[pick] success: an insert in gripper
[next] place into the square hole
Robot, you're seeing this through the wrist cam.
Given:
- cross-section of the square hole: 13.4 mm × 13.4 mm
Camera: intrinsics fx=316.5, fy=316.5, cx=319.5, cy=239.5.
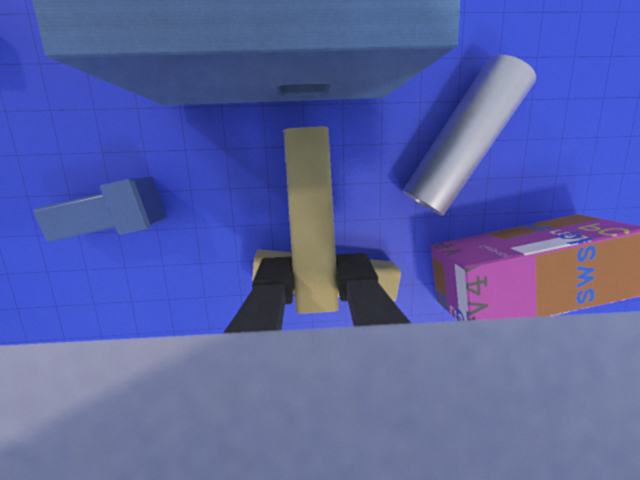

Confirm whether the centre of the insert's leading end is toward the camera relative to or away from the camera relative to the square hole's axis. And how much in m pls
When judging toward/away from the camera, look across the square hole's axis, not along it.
away, 0.003 m
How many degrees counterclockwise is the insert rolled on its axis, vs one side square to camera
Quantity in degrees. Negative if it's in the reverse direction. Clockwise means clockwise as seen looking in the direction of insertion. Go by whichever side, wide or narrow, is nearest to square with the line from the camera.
0
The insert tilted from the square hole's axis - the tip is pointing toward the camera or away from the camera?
away
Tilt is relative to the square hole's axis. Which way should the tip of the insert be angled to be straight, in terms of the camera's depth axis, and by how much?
Toward the camera, 11°
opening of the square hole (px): (303, 90)
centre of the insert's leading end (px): (306, 133)
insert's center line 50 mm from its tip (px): (316, 298)
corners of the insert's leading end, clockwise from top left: (282, 128), (328, 126), (326, 138), (286, 140)
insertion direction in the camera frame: [-0.04, -0.97, -0.25]
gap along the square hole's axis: 0.011 m
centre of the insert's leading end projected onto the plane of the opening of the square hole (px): (304, 92)
